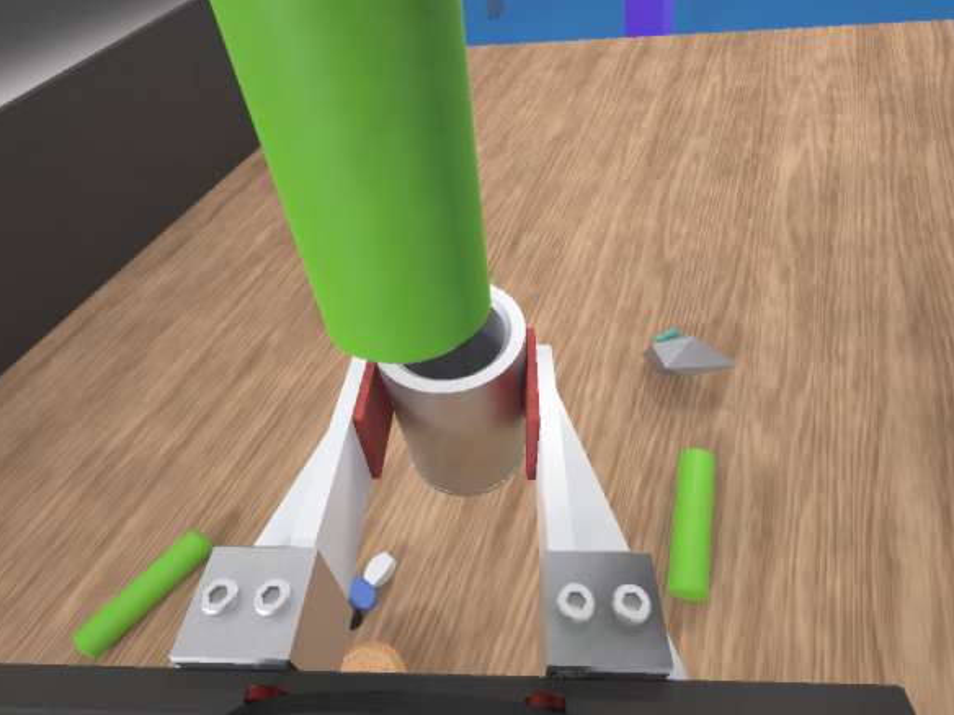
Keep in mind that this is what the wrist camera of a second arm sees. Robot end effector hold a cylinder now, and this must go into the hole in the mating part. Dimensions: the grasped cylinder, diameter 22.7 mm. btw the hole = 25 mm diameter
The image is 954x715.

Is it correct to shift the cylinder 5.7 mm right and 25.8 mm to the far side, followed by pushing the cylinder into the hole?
Not yet. Tilt the cylinder's rear end 11° to the near side, pivoting on its tip. Then make that move, and slide it straight in.
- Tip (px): (412, 321)
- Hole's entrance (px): (448, 330)
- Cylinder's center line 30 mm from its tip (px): (360, 86)
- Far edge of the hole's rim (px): (439, 292)
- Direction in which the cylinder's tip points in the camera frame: [0.09, 0.76, 0.64]
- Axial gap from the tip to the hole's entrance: 31.0 mm
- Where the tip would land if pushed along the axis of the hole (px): (440, 434)
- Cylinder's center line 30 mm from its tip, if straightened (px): (358, 106)
